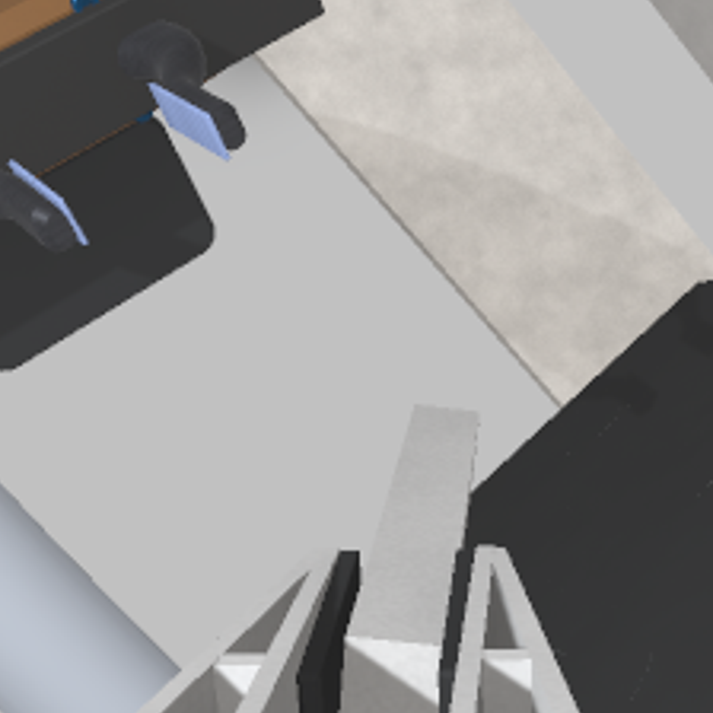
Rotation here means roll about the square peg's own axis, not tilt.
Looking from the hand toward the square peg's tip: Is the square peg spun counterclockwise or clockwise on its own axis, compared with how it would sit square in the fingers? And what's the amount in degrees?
Clockwise, 7.9°
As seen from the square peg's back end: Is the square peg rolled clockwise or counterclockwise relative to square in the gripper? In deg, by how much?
Clockwise, 7.9°
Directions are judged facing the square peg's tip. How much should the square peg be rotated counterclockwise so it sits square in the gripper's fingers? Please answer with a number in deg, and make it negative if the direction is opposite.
-7.9
